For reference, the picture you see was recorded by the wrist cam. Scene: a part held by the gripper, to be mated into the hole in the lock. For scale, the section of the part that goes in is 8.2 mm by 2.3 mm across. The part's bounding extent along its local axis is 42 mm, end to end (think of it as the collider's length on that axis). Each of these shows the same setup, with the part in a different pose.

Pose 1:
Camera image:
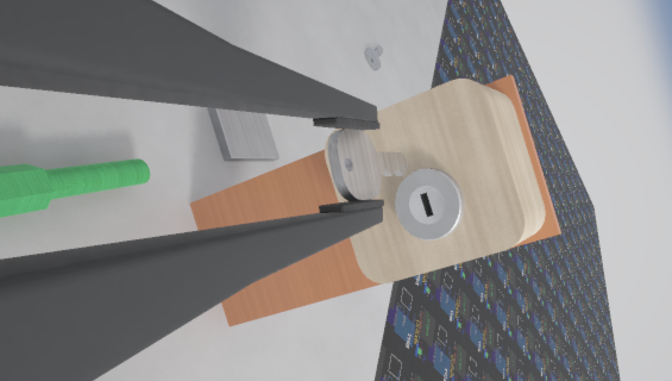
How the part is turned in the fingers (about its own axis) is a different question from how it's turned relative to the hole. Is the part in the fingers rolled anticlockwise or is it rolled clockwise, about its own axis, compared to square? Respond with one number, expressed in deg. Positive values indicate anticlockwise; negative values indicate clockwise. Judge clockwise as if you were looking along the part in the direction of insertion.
9.5
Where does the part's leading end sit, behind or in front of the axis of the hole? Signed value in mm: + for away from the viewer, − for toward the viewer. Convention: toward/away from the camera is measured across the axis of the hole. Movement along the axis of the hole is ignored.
5
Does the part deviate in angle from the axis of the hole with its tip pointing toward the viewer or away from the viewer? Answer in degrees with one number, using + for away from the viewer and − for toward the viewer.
0.0
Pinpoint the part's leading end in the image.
(404, 164)
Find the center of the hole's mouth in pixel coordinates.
(426, 204)
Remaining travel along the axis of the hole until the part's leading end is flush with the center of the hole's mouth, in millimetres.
5 mm

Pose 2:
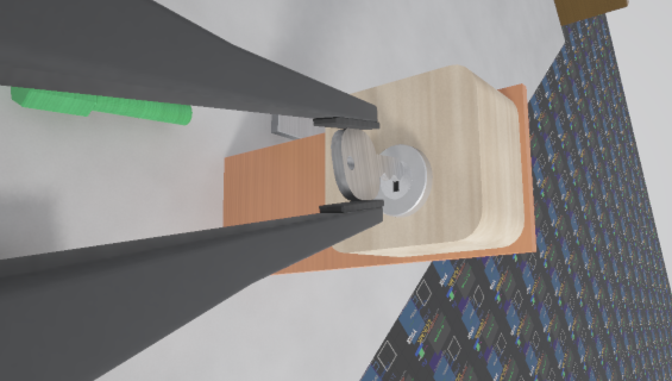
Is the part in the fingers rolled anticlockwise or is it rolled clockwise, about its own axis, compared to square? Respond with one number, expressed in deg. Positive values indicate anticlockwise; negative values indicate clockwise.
7.3
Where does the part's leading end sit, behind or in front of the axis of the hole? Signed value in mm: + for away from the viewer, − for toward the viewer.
-2
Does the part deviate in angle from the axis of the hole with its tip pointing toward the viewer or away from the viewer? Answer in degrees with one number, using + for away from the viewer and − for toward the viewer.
14.7
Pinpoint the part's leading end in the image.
(400, 170)
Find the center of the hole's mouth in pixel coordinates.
(395, 179)
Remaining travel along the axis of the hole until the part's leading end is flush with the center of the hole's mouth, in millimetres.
1 mm

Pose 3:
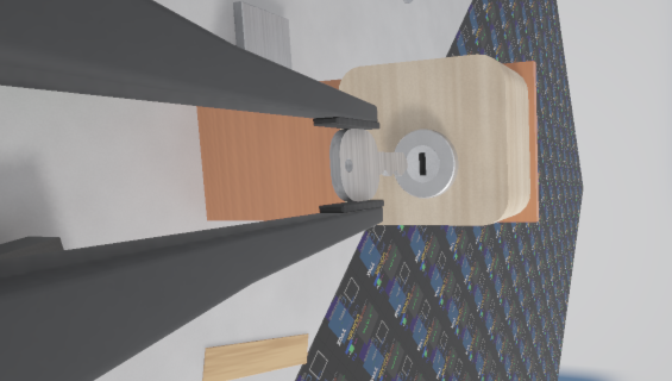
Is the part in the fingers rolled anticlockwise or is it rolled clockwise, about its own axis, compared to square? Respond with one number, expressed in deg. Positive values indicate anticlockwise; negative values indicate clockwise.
0.0
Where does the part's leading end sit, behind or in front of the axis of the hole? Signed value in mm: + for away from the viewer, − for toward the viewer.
0
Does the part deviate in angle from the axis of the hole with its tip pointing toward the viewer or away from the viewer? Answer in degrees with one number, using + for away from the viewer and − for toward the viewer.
0.0
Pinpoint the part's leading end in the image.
(404, 164)
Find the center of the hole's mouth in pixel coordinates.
(422, 164)
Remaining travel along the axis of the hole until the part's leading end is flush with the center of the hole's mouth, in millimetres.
15 mm

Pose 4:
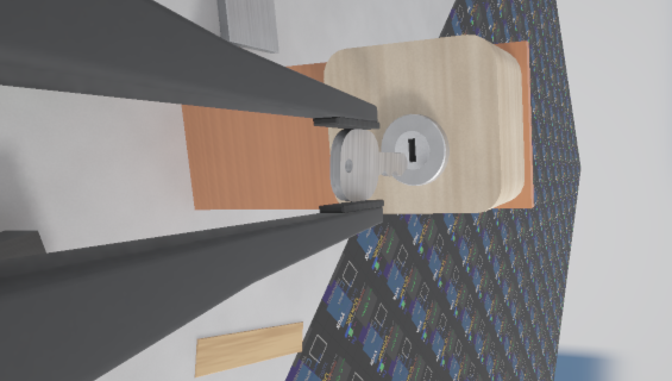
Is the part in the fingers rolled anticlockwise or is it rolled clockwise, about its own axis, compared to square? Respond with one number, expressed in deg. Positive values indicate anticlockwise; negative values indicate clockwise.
-5.6
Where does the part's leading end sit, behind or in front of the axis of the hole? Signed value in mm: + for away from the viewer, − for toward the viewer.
0
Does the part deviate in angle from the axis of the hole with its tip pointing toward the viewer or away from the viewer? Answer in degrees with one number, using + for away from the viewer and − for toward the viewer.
-0.2
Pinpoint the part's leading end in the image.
(404, 164)
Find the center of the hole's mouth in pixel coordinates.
(412, 150)
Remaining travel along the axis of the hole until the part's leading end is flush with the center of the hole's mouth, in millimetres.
8 mm
